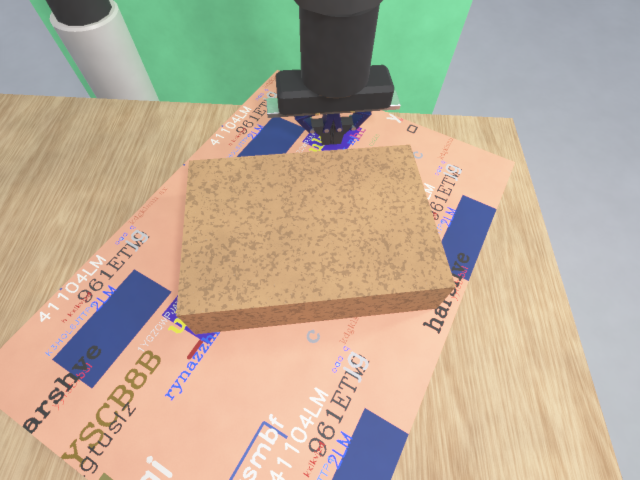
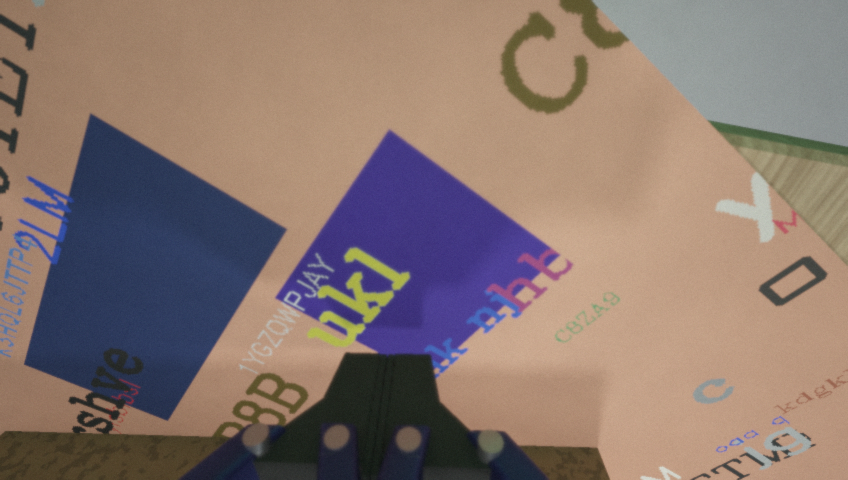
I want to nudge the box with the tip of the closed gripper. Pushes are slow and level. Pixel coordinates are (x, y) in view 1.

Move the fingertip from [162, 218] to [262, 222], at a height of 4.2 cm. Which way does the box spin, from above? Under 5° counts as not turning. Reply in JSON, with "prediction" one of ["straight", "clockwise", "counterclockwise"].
{"prediction": "straight"}
